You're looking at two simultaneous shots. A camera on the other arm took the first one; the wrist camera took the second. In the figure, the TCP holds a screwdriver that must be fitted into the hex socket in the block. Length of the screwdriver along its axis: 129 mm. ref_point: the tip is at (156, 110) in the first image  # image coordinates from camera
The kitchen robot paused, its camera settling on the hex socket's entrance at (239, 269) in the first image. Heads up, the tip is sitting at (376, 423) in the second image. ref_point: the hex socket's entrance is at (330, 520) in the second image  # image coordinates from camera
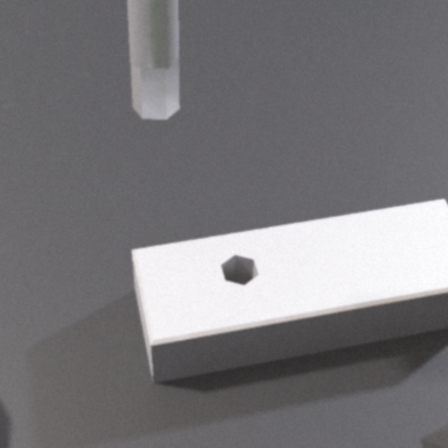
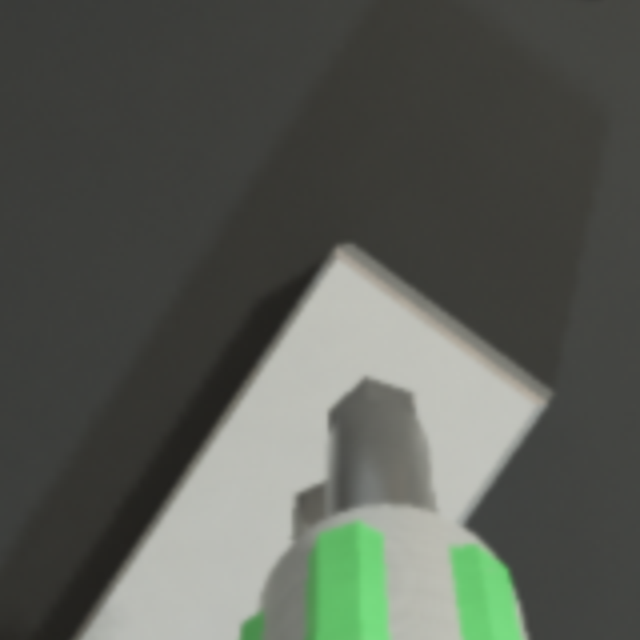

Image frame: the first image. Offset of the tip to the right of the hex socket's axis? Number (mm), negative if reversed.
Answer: -15.0

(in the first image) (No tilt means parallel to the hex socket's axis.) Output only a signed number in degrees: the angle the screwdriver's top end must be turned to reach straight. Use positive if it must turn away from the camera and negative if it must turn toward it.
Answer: -9

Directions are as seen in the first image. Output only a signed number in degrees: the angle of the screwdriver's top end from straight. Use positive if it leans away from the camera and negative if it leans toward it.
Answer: 9

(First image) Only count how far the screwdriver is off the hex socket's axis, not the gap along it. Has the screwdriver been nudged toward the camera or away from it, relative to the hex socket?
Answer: Toward it

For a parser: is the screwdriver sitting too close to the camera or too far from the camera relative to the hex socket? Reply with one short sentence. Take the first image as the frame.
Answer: It is too close to the camera.

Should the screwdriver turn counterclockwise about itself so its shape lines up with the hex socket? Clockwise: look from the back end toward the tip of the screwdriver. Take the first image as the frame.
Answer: no

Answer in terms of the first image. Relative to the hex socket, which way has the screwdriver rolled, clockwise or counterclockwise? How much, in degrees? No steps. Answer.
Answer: 16 deg counterclockwise
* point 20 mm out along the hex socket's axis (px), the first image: (242, 202)
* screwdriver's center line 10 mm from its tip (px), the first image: (154, 56)
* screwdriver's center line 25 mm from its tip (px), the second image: (380, 496)
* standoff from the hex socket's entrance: 46.0 mm
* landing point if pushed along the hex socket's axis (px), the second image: (423, 380)
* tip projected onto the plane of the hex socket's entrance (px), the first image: (164, 283)

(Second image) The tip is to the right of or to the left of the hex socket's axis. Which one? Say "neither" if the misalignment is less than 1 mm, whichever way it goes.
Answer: right

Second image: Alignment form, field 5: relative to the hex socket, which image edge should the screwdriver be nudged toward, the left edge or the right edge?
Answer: Left edge

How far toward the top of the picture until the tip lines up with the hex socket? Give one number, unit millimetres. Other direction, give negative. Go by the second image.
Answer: -12.6

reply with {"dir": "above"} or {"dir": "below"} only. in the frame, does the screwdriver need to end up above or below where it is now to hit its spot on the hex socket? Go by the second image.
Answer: {"dir": "below"}
